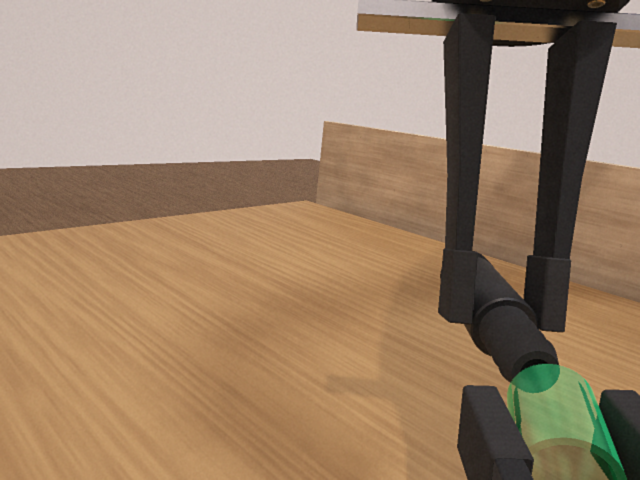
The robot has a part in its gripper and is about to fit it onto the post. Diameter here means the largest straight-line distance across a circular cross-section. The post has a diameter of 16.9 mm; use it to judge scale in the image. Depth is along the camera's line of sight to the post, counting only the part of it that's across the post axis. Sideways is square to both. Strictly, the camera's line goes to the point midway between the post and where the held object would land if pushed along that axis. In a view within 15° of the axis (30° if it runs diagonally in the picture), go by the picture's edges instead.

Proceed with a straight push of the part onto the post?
Not yet. Swing the part's rear end 12 degrees right and 9 degrees to the far side, pivoting on its leading end. Shift the part 1.1 mm right. Then guide it straight on.
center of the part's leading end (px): (549, 400)
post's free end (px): (535, 372)
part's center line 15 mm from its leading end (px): (558, 436)
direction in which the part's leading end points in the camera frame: [0.31, -0.25, 0.92]
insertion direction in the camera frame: [0.05, -0.26, 0.96]
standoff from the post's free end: 12.2 mm
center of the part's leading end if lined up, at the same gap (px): (553, 397)
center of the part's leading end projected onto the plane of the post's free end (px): (532, 374)
